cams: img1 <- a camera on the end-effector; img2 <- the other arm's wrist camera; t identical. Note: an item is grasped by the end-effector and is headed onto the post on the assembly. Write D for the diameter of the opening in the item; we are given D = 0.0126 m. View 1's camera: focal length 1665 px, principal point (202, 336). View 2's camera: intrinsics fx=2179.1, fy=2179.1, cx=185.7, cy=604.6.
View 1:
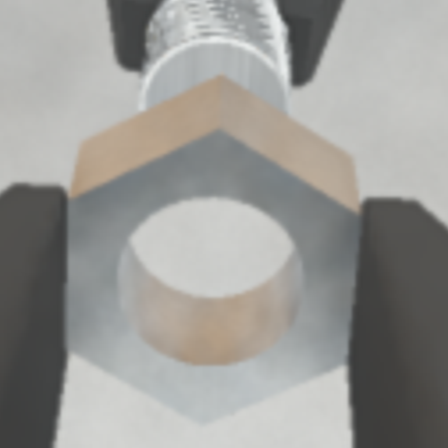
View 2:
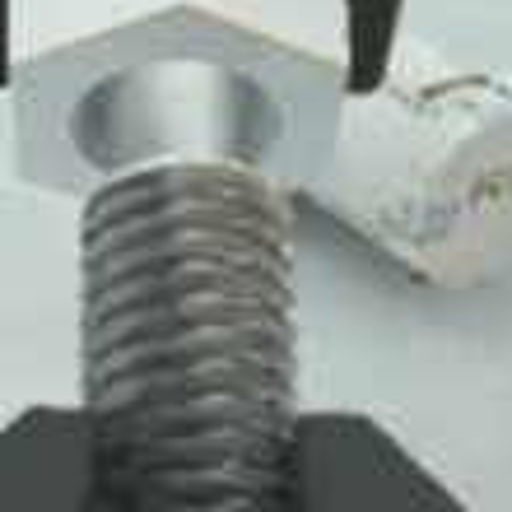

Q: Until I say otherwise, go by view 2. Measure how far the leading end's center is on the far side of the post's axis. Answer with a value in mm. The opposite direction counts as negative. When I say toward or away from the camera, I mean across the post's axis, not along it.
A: 4.7

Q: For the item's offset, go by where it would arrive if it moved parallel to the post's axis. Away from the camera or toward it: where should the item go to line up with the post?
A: Toward it

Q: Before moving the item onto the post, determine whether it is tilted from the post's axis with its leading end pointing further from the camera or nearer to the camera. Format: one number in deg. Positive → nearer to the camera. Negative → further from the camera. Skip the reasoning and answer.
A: 0

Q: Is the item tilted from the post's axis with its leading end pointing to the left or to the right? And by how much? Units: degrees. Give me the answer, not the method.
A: 0°
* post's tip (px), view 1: (215, 111)
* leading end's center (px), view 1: (212, 219)
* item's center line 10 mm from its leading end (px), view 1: (210, 283)
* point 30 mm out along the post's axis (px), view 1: (207, 297)
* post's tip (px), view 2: (185, 212)
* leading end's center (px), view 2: (176, 128)
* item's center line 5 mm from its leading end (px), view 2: (175, 58)
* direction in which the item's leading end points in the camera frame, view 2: [0.02, 0.92, -0.39]
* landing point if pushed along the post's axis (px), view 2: (178, 258)
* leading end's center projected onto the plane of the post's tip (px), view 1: (214, 170)

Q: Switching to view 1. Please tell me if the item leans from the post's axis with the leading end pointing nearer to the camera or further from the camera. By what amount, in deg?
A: 0°
